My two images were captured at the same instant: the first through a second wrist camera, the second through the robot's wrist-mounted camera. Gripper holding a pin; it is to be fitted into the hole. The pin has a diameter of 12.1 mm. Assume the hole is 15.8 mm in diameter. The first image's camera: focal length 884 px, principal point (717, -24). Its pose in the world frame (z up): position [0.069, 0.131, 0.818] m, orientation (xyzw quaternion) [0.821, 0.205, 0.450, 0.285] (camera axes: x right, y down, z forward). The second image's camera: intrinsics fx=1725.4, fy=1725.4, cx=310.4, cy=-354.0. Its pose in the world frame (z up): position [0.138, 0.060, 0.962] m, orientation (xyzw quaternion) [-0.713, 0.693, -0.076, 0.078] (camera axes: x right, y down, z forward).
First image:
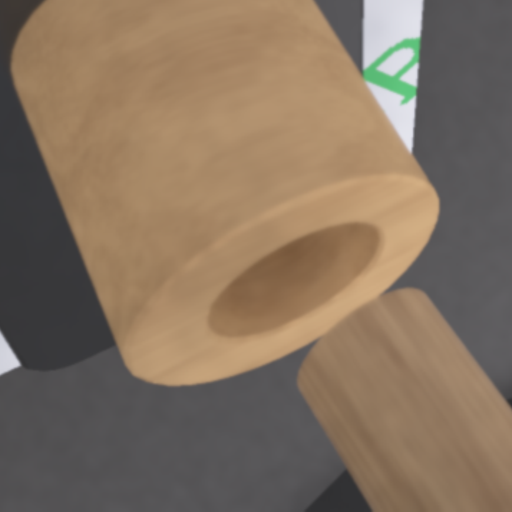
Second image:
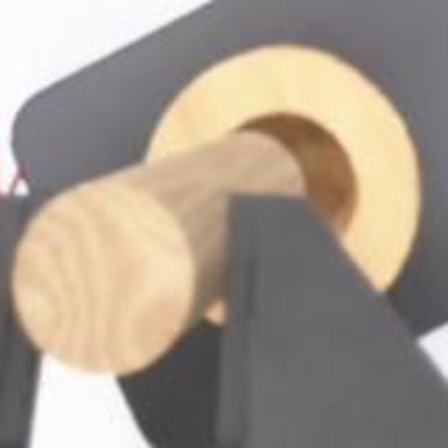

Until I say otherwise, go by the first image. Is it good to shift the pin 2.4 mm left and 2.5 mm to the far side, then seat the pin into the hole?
Not yet. Tilt the pin's back end 4 degrees left and 6 degrees to the far side, pivoting on its tip. Then make that move, and slide it straight in.
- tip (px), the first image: (366, 341)
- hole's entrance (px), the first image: (300, 282)
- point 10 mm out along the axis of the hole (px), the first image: (347, 373)
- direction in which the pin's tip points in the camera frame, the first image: [-0.69, -0.55, 0.47]
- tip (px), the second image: (244, 196)
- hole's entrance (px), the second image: (280, 192)
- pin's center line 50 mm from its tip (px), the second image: (122, 267)
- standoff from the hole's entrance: 9.4 mm
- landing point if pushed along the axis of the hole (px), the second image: (247, 187)
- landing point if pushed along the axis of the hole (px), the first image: (320, 258)
